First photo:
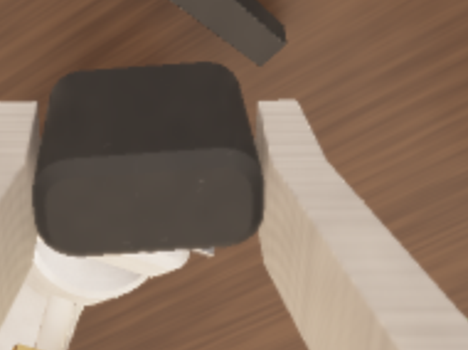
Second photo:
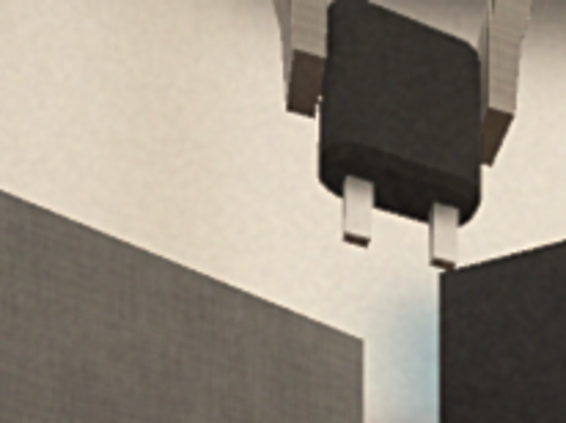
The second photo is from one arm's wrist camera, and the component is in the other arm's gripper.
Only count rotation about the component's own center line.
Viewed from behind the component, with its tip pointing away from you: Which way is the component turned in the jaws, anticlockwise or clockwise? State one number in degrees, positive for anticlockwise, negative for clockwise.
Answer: 4
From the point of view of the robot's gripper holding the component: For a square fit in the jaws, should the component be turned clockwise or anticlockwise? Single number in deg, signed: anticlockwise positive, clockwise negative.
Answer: -4
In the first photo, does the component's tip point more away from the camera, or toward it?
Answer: away
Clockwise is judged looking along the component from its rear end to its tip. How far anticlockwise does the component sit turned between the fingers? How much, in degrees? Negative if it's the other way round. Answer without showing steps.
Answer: 4
